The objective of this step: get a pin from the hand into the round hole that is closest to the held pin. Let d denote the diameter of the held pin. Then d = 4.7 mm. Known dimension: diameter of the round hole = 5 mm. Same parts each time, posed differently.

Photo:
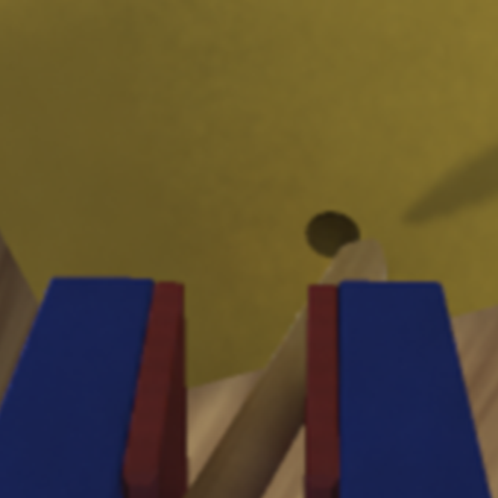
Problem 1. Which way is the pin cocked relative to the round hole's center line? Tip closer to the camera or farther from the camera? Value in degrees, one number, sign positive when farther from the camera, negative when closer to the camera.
-2.6
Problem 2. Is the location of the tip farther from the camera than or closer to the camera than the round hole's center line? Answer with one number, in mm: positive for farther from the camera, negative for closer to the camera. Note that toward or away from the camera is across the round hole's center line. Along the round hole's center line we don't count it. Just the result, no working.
-0.7
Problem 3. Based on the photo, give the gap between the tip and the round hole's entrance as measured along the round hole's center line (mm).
1.7 mm

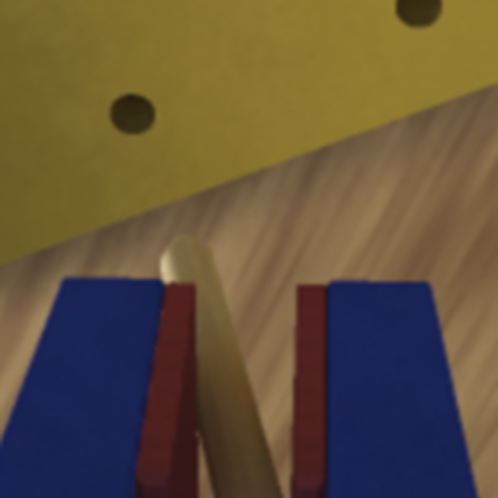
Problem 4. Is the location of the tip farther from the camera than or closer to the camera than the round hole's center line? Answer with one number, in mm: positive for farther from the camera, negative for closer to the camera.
-4.6
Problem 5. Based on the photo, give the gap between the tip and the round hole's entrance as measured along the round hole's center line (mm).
26.9 mm

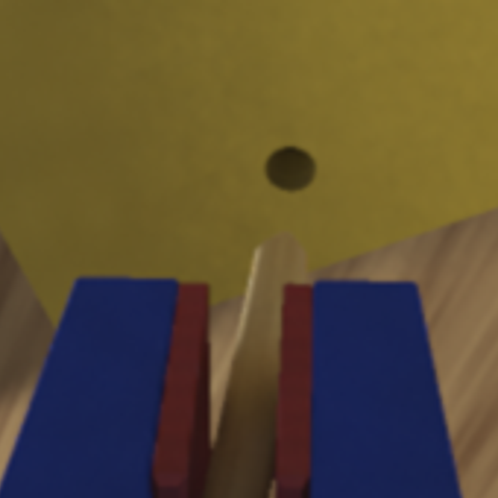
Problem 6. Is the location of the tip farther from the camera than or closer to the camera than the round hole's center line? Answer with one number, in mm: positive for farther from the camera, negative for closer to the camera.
-0.1
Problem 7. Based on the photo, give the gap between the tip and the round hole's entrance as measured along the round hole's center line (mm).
11.5 mm

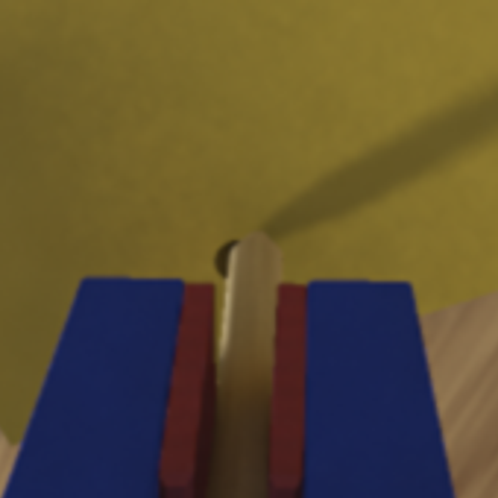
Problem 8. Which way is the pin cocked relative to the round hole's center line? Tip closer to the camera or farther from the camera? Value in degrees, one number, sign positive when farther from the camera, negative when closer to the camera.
2.7
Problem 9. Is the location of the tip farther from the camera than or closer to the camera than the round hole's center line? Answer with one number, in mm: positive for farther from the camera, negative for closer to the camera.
-2.9
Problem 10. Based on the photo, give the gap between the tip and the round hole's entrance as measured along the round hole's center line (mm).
0.3 mm

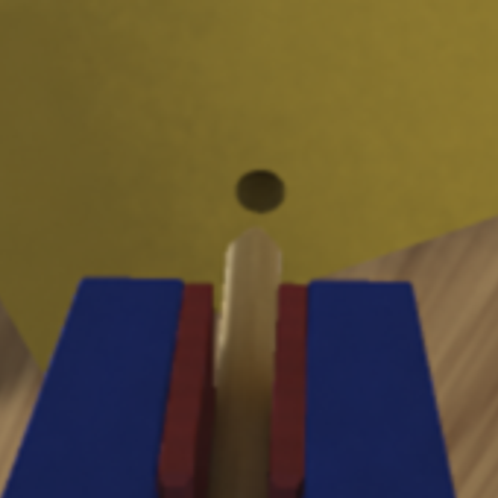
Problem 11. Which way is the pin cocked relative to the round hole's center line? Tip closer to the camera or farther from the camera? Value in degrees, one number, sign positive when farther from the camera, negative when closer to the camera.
-0.7
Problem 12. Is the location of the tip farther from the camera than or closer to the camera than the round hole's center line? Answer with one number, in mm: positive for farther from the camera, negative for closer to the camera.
-4.0
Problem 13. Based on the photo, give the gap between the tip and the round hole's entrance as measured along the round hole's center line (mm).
12.8 mm

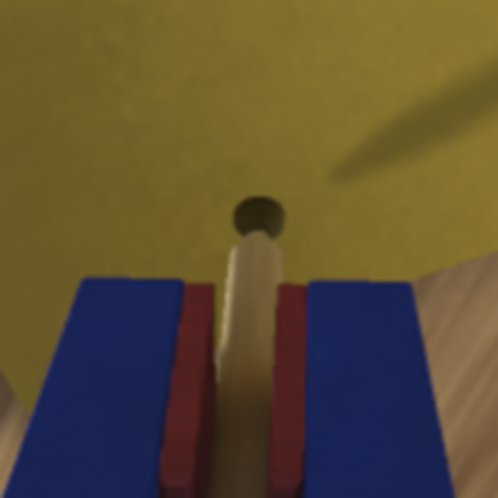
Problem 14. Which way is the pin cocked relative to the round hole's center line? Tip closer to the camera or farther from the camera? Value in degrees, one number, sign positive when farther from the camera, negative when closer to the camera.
0.0
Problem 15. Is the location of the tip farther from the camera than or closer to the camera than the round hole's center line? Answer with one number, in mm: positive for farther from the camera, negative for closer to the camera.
0.0
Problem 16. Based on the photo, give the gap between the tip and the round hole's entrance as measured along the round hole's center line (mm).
3.1 mm

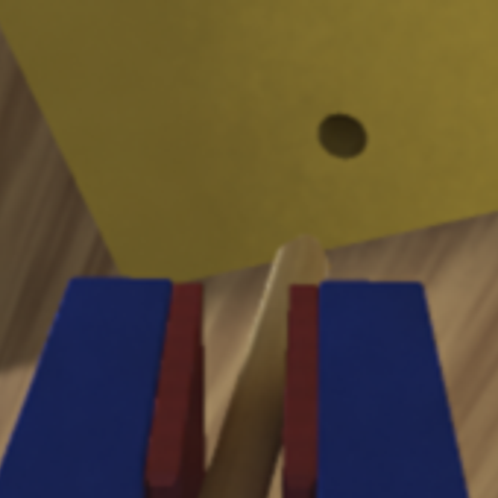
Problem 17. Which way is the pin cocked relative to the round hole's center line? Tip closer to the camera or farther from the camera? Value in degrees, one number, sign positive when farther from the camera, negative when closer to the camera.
1.6
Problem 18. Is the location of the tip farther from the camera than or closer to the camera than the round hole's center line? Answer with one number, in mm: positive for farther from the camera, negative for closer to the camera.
3.0
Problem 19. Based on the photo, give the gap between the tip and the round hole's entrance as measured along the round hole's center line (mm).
13.3 mm

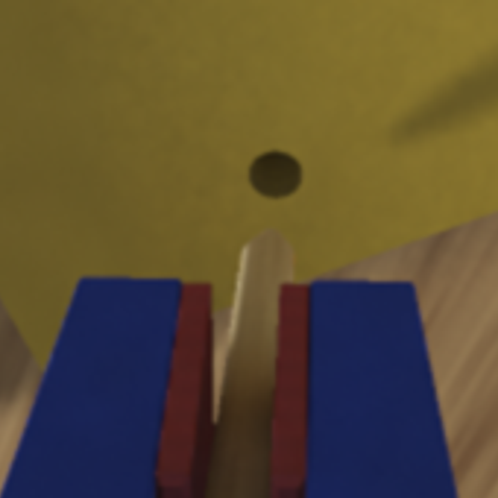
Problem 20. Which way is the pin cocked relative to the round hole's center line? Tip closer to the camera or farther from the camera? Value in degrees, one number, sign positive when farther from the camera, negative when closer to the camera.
-1.3
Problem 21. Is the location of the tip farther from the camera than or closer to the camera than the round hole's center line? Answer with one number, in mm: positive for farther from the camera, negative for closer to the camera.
3.3
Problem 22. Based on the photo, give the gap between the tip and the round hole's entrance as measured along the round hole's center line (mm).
4.9 mm
